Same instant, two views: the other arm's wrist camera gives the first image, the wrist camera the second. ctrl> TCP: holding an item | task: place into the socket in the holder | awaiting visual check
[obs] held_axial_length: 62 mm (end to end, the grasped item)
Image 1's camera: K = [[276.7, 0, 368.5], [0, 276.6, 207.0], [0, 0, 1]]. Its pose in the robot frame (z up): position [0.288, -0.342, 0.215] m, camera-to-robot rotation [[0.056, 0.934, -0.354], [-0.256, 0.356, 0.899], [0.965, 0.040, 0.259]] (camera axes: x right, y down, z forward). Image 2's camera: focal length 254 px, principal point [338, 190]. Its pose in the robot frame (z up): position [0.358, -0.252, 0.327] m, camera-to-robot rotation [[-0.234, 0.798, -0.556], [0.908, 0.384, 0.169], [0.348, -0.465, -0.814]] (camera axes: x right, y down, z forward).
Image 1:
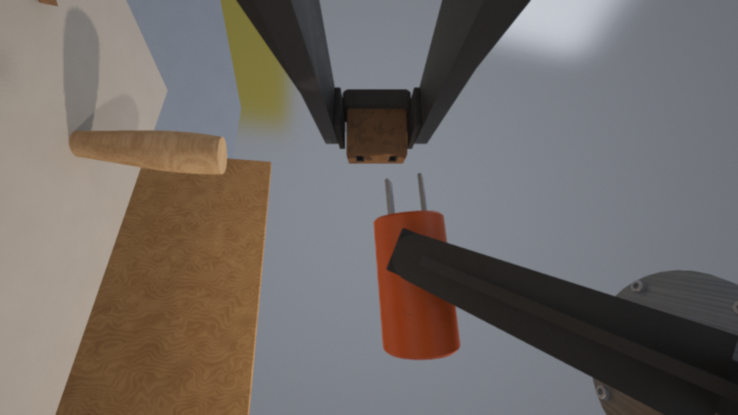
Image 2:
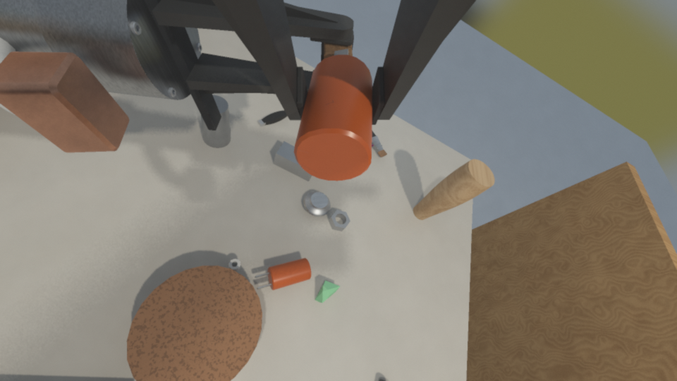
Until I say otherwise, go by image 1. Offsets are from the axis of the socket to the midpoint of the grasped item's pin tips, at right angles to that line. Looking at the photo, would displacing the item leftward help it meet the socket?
Yes
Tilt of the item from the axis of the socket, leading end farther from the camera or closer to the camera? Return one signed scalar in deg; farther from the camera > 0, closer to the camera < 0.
6
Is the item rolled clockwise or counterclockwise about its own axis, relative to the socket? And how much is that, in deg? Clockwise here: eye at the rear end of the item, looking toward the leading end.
counterclockwise, 18°
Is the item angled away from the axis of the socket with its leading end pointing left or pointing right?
left
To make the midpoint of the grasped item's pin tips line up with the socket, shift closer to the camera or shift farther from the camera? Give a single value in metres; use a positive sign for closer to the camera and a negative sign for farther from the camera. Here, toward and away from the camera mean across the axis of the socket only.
0.0036
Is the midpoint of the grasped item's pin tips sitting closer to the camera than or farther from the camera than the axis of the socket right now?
farther
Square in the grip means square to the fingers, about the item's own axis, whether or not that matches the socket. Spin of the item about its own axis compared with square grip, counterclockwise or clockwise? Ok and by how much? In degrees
counterclockwise, 13°
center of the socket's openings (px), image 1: [376, 158]
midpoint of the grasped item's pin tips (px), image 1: [404, 177]
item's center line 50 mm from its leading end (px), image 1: [417, 311]
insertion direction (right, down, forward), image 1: [0.00, -0.99, 0.10]
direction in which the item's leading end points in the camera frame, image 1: [-0.07, -0.98, 0.21]
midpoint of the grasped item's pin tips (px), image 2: [344, 64]
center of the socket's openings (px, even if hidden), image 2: [336, 75]
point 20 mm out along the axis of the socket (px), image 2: [337, 100]
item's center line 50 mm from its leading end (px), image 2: [335, 136]
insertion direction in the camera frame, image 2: [-0.02, -0.86, 0.50]
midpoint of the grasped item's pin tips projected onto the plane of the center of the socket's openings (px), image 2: [344, 55]
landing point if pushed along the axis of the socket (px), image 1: [403, 160]
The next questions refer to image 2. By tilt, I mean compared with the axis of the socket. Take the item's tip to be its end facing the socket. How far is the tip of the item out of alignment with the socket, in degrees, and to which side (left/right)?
5 degrees, right
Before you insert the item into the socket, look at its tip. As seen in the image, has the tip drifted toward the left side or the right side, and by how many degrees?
The right side, 5 degrees
